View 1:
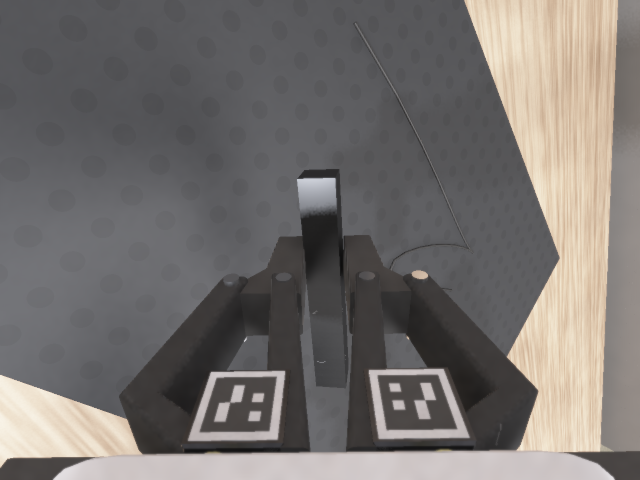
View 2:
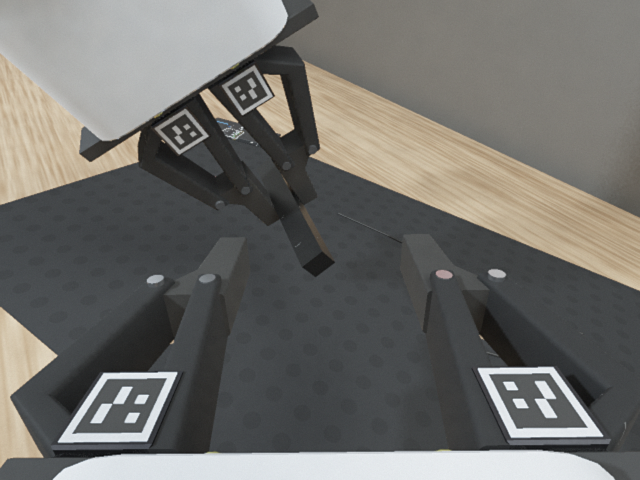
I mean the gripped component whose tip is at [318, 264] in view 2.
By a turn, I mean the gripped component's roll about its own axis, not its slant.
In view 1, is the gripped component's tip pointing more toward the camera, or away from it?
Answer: away
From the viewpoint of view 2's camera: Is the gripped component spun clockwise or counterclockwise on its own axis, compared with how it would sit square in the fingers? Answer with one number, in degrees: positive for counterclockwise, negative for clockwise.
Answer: 9
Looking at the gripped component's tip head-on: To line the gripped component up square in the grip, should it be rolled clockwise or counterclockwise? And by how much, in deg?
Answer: clockwise, 9 degrees
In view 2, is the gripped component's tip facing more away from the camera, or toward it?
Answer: toward
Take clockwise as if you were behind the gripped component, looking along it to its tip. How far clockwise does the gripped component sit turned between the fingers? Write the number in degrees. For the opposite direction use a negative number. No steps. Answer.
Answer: 9
